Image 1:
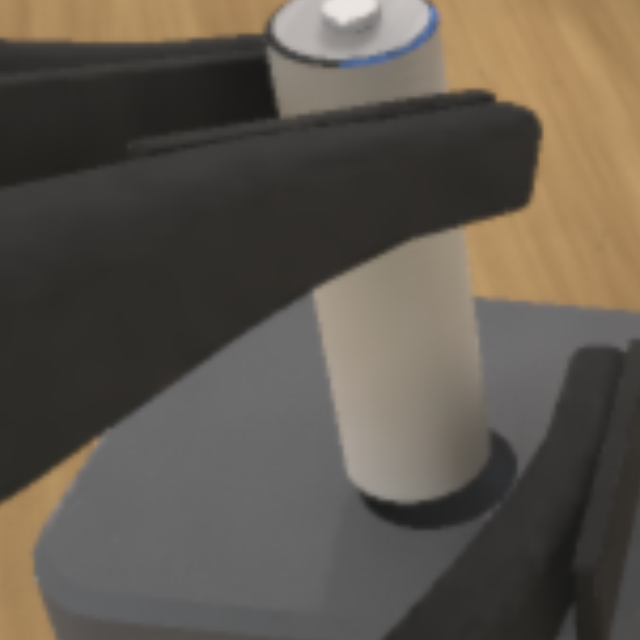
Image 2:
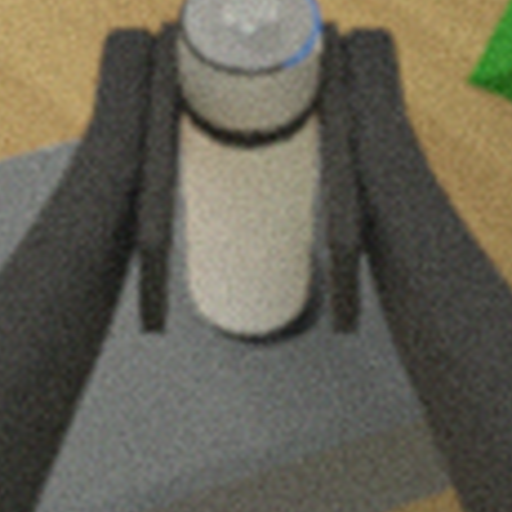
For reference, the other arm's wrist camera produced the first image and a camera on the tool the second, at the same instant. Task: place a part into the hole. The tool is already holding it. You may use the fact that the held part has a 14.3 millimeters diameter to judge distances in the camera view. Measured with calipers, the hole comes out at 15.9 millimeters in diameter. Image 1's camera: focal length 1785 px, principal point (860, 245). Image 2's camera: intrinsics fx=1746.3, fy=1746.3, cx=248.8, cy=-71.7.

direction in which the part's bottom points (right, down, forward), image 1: [-0.03, 0.80, 0.60]
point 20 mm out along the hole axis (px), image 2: (264, 195)
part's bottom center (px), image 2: (249, 281)
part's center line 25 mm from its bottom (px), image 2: (249, 162)
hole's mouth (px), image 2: (263, 287)

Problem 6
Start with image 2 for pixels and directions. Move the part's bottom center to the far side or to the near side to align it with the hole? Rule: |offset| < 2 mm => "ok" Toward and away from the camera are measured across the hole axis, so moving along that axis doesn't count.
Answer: ok

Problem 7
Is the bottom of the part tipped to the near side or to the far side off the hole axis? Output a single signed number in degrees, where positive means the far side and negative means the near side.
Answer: 0.0
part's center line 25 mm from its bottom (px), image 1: (388, 256)
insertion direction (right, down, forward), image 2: [0.00, 0.67, 0.74]
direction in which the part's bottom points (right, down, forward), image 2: [0.00, 0.67, 0.74]
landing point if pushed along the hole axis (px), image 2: (249, 291)
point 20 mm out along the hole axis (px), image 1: (415, 320)
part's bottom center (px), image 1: (419, 454)
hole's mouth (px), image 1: (438, 473)
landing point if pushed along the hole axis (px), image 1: (421, 470)
